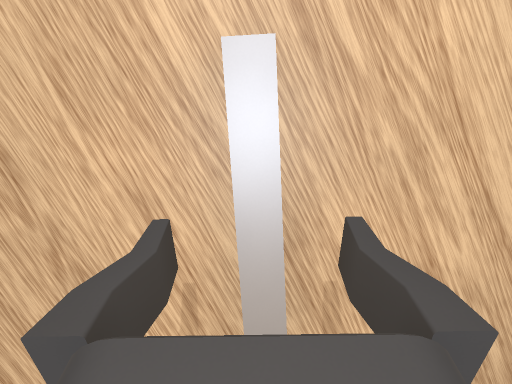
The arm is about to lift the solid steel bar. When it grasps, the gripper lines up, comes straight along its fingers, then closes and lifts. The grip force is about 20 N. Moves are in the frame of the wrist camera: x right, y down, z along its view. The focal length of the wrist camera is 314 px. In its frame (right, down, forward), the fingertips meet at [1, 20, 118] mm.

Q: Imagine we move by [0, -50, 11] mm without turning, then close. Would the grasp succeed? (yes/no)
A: yes

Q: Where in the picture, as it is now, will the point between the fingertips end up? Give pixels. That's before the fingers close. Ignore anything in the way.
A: [258, 118]
